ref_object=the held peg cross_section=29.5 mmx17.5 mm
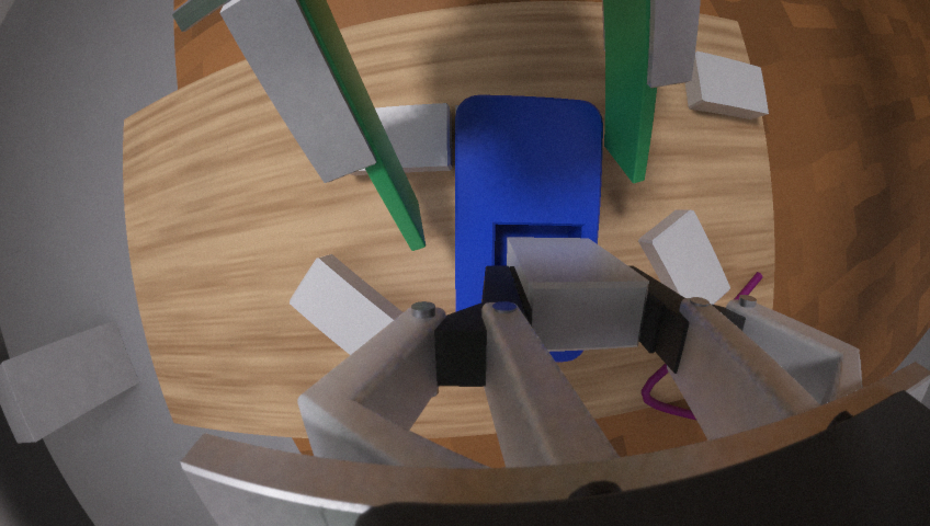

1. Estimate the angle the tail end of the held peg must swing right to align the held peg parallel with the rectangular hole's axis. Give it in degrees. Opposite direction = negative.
-1

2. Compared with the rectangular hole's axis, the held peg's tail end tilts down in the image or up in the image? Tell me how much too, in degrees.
0°

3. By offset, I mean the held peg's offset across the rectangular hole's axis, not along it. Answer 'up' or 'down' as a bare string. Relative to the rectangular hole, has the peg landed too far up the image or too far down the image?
down
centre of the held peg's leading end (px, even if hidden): (546, 260)
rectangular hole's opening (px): (538, 253)
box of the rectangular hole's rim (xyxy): [494, 224, 582, 280]
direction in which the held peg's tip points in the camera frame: [0.00, -0.27, 0.96]
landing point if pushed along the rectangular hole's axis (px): (543, 256)
